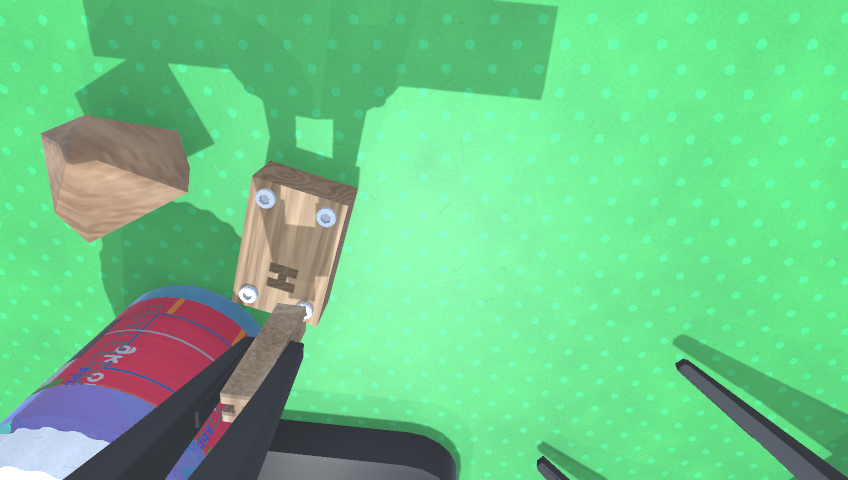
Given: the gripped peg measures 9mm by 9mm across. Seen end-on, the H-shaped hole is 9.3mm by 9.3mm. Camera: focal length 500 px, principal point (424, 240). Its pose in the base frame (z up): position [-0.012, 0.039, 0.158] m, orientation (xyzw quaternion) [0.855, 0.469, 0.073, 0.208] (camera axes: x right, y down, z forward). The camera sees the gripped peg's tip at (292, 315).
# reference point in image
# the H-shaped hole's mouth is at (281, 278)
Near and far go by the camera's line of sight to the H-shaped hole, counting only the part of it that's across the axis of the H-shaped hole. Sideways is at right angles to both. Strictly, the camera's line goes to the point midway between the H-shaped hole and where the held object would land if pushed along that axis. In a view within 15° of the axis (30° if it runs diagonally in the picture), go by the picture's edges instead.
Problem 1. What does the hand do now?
Twist the gripped peg 12.1° clockwise, as seen from its rear end. Move the gripped peg 9.2 mm left and 3.7 mm towards the camera. Then guide it straight in.
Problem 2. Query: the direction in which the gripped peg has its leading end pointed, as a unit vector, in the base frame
[0.01, 0.00, -1.00]
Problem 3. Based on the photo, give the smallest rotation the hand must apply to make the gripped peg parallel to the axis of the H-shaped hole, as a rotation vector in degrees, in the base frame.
[0, 1, 0]
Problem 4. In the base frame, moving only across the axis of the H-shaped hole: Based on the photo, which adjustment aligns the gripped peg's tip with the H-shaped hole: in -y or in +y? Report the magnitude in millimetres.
-y, 0.4 mm
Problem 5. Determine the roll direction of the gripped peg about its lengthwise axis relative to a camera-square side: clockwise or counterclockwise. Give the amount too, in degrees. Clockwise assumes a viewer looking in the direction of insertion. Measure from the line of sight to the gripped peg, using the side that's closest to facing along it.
Counterclockwise, 25.4°
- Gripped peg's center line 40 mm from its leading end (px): (242, 404)
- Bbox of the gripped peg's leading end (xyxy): [280, 304, 304, 326]
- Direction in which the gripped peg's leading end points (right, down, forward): [0.08, -0.42, 0.91]
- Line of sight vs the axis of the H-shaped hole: 35.4°
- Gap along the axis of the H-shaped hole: 9.8 mm
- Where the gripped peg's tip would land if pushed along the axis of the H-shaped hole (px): (301, 299)
